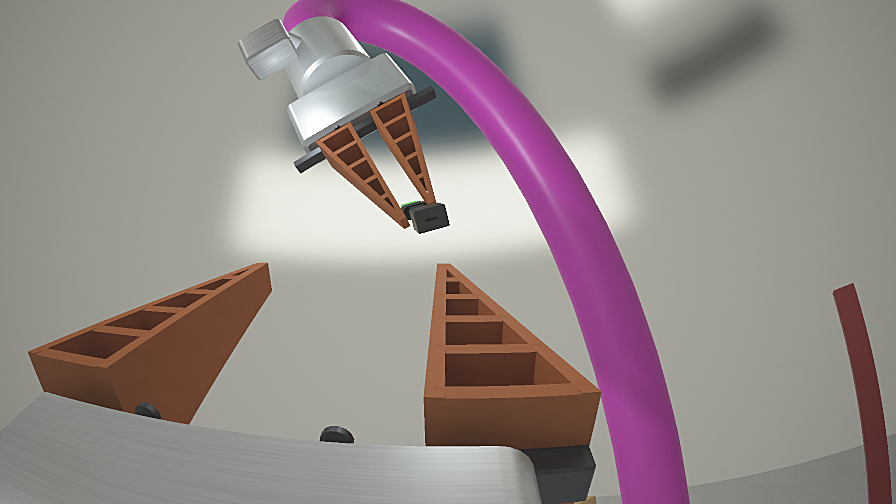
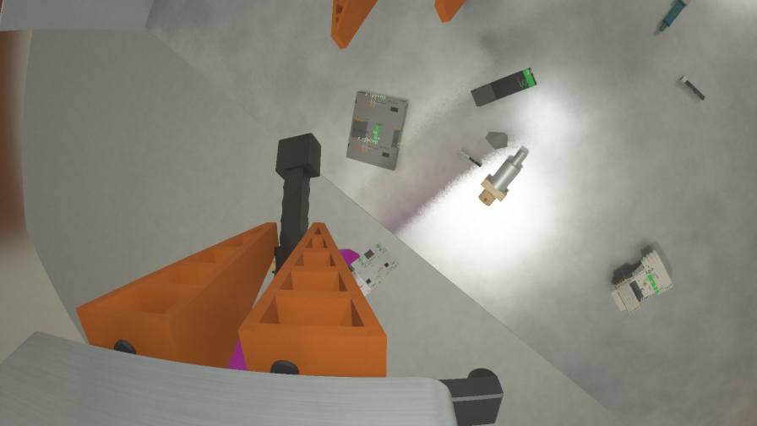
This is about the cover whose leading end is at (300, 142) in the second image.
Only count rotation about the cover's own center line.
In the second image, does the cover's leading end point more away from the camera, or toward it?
away

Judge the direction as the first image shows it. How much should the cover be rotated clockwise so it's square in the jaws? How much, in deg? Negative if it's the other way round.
-15.1

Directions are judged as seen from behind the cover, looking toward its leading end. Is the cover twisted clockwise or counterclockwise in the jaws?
counterclockwise
